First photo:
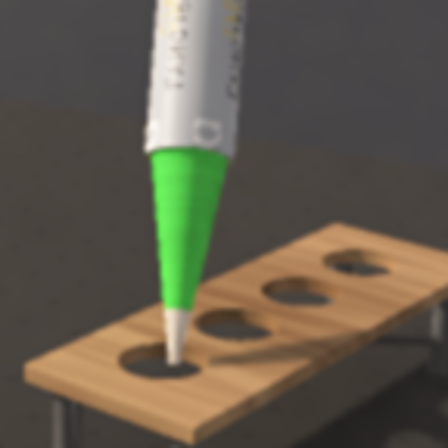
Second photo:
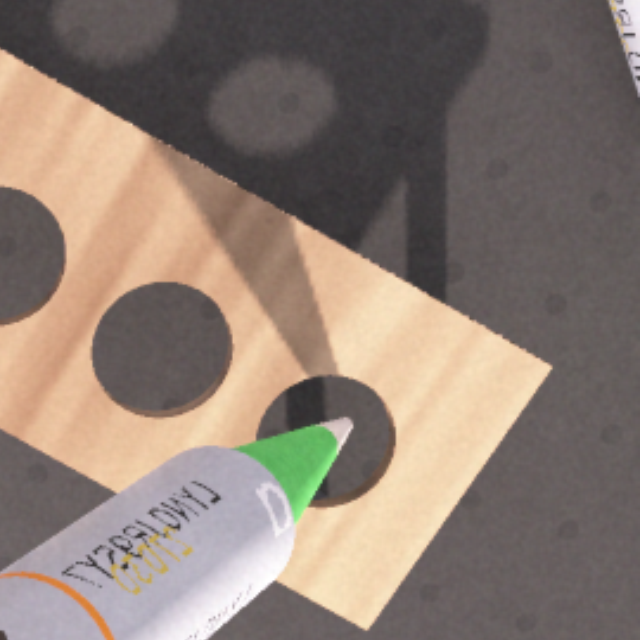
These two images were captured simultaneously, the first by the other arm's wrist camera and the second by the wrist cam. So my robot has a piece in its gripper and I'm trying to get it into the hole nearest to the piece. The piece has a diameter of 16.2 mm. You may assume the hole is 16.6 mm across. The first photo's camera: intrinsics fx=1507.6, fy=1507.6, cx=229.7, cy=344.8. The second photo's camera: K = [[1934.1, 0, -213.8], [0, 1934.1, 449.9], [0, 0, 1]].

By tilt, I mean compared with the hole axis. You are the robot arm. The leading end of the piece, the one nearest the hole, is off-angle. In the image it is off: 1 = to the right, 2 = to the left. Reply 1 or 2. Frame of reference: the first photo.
2
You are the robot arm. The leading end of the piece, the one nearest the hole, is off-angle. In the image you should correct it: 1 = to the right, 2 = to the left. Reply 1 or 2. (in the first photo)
1
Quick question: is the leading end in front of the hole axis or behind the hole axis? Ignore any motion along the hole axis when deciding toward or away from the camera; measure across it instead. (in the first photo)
in front
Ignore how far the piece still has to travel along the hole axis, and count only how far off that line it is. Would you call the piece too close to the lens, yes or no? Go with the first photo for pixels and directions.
Yes
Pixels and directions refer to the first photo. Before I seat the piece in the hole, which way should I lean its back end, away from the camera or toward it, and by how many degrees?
Toward the camera, by 32 degrees.
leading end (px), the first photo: (174, 363)
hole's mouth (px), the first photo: (162, 360)
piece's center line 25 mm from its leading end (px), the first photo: (184, 229)
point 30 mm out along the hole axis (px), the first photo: (166, 204)
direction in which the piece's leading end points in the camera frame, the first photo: [-0.07, 0.99, -0.14]
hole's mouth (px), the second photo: (325, 442)
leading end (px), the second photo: (346, 423)
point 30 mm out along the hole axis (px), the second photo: (389, 524)
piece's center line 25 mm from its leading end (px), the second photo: (267, 483)
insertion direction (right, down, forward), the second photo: [0.04, -0.29, 0.96]
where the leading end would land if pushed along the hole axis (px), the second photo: (344, 422)
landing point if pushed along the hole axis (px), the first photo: (174, 366)
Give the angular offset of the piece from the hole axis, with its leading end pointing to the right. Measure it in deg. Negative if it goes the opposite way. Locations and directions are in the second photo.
32
